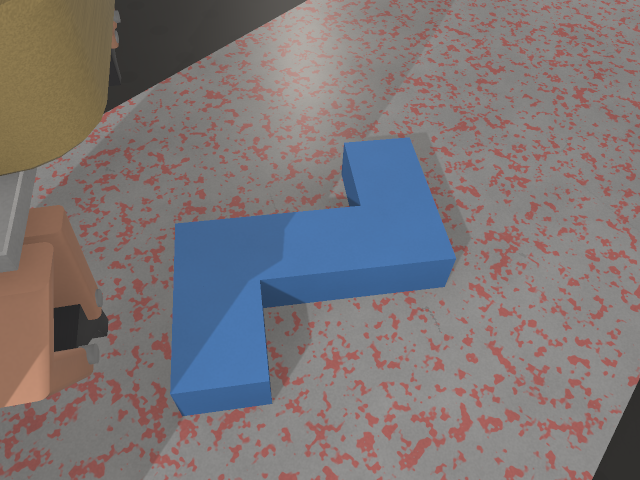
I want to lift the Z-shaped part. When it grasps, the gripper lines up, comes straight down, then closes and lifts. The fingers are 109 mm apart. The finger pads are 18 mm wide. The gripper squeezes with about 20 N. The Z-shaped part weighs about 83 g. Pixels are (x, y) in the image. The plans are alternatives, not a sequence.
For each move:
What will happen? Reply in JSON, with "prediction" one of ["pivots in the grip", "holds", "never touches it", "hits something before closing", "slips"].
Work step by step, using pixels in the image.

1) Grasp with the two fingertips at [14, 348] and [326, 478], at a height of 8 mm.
Way in: clear.
The fingers overlap it by 11 mm from their tips.
They meet a corner or a slope.
That's too steep for friction to hold.
Answer: {"prediction": "slips"}

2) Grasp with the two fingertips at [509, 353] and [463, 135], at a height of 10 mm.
Way in: clear.
Between the pads: nothing. They close 7 mm to the side of it.
Answer: {"prediction": "never touches it"}

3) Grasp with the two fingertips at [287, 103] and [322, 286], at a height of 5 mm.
Way in: a finger hits the Z-shaped part at [298, 268].
Answer: {"prediction": "hits something before closing"}
